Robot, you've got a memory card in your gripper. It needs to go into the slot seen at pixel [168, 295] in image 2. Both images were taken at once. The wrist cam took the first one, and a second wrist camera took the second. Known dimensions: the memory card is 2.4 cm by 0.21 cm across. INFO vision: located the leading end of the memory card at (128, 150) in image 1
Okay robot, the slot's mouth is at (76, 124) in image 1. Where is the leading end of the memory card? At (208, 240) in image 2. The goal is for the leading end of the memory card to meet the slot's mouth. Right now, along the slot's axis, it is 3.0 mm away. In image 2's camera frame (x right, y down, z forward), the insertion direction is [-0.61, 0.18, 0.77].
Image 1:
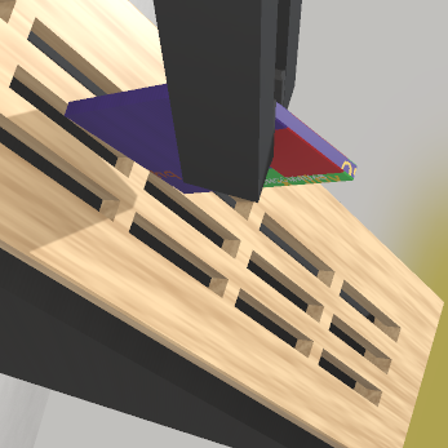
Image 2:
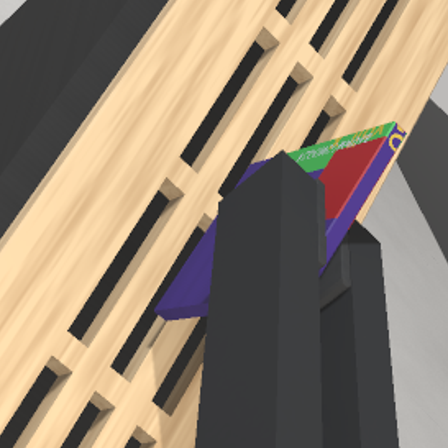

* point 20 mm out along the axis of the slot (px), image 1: (186, 122)
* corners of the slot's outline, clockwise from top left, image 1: (17, 64), (135, 157), (128, 178), (8, 87)
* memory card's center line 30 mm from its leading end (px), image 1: (287, 129)
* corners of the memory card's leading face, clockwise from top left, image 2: (249, 164), (261, 174), (165, 321), (152, 311)
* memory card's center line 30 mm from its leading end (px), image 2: (341, 211)
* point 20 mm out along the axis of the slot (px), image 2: (262, 266)
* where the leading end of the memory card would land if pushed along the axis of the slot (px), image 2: (195, 245)
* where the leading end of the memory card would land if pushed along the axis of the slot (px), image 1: (113, 150)
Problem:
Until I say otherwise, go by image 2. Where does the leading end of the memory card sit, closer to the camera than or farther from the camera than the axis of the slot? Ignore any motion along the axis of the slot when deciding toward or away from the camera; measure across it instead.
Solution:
farther
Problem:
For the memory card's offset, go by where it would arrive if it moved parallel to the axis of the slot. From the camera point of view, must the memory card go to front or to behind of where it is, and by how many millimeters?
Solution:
To front, 6 mm
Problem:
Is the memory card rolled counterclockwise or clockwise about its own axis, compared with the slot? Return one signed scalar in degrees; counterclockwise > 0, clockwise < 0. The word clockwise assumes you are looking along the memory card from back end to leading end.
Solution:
0.9
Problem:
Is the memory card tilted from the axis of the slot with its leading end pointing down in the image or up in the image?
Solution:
up
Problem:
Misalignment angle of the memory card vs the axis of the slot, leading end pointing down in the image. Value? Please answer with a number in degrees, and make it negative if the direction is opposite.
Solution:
-3.4
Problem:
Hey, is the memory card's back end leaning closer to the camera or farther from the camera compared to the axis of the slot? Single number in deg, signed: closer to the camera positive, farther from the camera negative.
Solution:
6.9
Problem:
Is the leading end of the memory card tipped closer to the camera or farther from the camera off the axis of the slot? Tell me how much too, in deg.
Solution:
farther, 6.9 deg
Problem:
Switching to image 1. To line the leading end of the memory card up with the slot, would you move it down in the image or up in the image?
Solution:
up
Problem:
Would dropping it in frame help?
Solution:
No
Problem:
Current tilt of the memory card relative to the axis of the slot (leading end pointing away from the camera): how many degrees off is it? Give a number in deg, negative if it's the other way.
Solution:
6.0
